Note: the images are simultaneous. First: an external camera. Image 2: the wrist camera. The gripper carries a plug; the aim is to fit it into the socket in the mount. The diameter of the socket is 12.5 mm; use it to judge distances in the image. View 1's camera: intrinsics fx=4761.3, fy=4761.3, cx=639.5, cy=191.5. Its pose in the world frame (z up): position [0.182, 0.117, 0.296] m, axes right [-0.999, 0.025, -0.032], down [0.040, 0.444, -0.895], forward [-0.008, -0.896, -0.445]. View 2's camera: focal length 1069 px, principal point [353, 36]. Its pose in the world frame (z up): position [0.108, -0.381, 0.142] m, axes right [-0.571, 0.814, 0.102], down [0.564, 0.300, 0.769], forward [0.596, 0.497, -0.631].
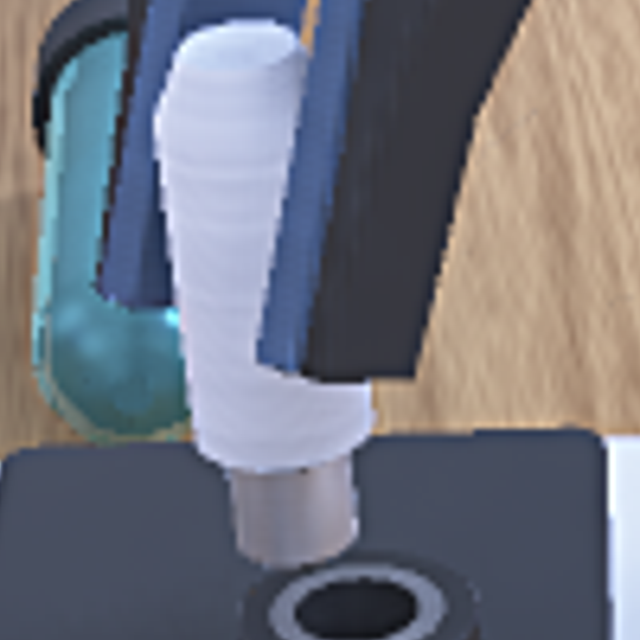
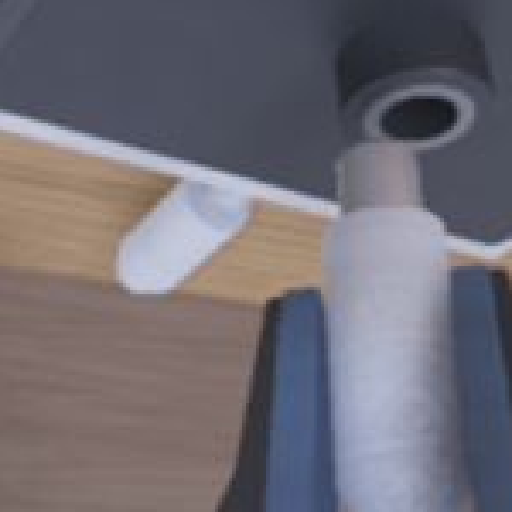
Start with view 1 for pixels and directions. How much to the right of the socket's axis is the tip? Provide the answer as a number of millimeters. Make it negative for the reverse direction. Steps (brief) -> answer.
Tip at [299, 550], socket at [357, 610]
Gap along the axis ≈ 4.3 mm
Pushed straight in, it lands at [302, 587]
Its miss has a component of 53.5 px to the left
Scale that way ≈ 10.08 px/mm
Offset = 53.5 / 10.08 = 5.3 mm
=> -5.3
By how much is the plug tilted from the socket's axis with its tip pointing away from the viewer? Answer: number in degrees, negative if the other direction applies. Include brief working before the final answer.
Tip at [299, 550]
50 mm back along its center line: [243, 94]
If it were straight, that would be at [265, 96]
The difference has a component of 3.9 px away from the viewer
At about 4.46 px/mm, that's 3.9 / 4.46 = 0.9 mm
Its rear end leans asin(0.9 / 50) = 1° that way, so its tip points toward the viewer
=> -1
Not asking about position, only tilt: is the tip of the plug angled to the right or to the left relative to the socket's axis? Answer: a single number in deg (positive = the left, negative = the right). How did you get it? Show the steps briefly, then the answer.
Tip at [299, 550]
50 mm back along its center line: [243, 94]
If it were straight, that would be at [265, 96]
The difference has a component of 21.7 px to the left
At about 10.57 px/mm, that's 21.7 / 10.57 = 2.1 mm
Its rear end leans asin(2.1 / 50) = 2° that way, so its tip points to the right
=> -2
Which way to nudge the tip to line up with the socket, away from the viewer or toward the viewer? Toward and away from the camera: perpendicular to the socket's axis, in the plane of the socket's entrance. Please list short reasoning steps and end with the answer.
View 1: tip at [299, 550], socket at [357, 610]
View 2: tip at [375, 152], socket at [419, 118]
Let g be the gap along the axis, d the offset away from view 1's camera, and s the offset to the right in view 1
s ≈ -5.3 mm
In view 1 it looks 6.4 mm out along the axis: 0.85 g + 0.52 d = 6.4
In view 2 it looks 4.0 mm out along the axis: 0.83 g - 0.36 d - 0.43 s = 4.0
Solving: g = 4.3 mm, d = 5.2 mm
=> Toward
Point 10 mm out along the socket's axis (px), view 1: [351, 523]
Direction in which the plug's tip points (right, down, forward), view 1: [0.07, 0.90, 0.43]
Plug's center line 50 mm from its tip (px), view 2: [407, 499]
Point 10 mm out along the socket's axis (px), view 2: [429, 174]
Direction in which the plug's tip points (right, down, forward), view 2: [-0.07, -0.79, 0.61]
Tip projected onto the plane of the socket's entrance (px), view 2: [372, 129]
